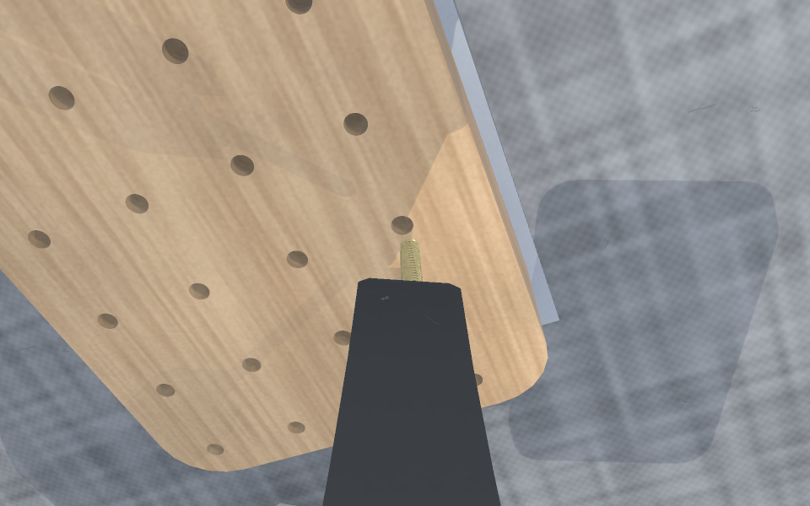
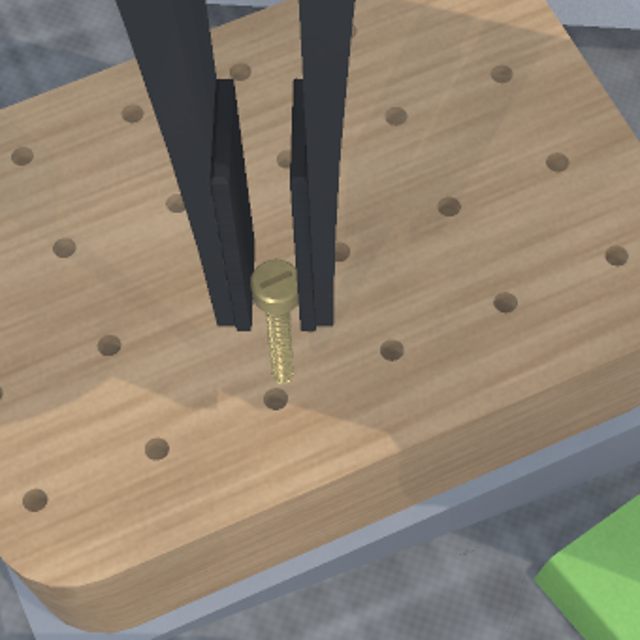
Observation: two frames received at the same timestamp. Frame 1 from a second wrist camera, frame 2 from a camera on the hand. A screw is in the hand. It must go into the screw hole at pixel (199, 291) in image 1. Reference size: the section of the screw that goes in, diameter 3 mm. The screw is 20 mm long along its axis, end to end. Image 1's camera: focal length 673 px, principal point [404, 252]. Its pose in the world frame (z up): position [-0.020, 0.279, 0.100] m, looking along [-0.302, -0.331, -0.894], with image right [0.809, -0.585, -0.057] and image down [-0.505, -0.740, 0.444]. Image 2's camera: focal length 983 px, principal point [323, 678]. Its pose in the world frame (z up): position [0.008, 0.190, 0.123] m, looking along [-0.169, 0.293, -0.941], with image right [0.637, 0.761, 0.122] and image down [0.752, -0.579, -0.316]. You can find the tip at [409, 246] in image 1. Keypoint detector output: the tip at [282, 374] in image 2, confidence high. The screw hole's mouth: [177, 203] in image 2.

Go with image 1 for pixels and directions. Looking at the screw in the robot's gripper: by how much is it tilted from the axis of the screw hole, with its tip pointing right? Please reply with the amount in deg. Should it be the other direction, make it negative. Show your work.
Tip at [409, 246]
10 mm back along its center line: [412, 287]
If it were straight, that would be at [410, 289]
The difference has a component of 1.6 px right
At about 7.42 px/mm, that's 1.6 / 7.42 = 0.2 mm
Its rear end leans asin(0.2 / 10) = 1° that way, so its tip points left
Answer: -1
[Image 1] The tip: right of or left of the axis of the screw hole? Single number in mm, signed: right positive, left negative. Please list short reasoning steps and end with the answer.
Tip at [409, 246], screw hole at [199, 291]
Gap along the axis ≈ 7.9 mm
Pushed straight in, it lands at [409, 217]
Its miss has a component of 188.9 px right
Scale that way ≈ 6.29 px/mm
Offset = 188.9 / 6.29 = 30.0 mm
Answer: 30.0
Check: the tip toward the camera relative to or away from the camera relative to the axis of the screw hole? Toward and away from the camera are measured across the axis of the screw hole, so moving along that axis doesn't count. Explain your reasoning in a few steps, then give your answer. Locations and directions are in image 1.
Image 1: tip at [409, 246], screw hole at [199, 291]
Image 2: tip at [282, 374], screw hole at [177, 203]
Let g be the gap along the axis, d the offset away from image 1's camera, and s the offset to the right in image 1
s ≈ 30.1 mm
In image 1 it looks -16.2 mm out along the axis: 0.66 g + 0.74 d - 0.15 s = -16.2
In image 2 it looks 8.6 mm across the axis (right is positive): -0.91 d - 0.41 s = 8.6
Solving: g = 8.1 mm, d = -23.0 mm
Answer: toward
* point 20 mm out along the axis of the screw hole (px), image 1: [164, 378]
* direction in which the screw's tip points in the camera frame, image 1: [-0.03, -0.55, 0.83]
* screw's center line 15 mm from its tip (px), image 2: [277, 307]
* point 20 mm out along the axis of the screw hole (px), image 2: [152, 92]
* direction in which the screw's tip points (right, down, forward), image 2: [0.00, 0.23, 0.97]
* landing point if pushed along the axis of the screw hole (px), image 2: [286, 405]
